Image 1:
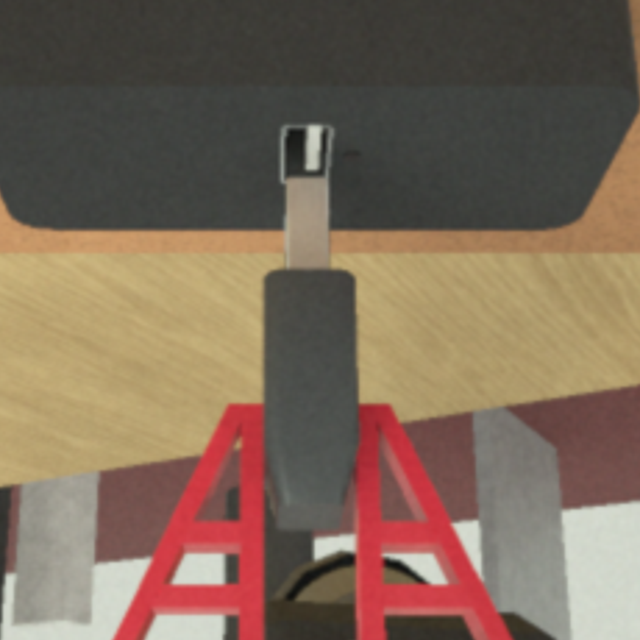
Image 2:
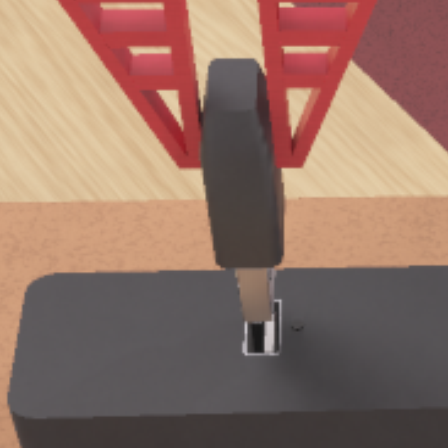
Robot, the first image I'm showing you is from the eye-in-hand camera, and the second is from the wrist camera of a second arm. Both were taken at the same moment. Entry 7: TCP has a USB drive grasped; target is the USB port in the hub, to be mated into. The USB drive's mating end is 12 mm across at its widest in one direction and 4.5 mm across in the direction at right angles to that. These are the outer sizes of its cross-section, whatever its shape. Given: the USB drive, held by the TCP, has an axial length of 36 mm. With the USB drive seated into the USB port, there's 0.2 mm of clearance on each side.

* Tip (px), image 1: (306, 202)
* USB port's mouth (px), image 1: (305, 155)
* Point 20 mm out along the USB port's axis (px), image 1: (307, 317)
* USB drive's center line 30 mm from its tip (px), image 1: (309, 459)
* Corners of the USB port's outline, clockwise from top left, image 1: (284, 126), (329, 126), (325, 181), (283, 181)
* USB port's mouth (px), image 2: (263, 327)
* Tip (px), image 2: (259, 297)
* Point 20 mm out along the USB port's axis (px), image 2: (249, 219)
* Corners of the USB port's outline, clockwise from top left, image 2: (248, 301), (280, 300), (278, 353), (245, 354)
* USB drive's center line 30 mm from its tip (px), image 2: (237, 124)
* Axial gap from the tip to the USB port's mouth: 5.9 mm
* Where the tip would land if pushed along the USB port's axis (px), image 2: (263, 327)
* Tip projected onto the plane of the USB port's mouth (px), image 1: (305, 155)
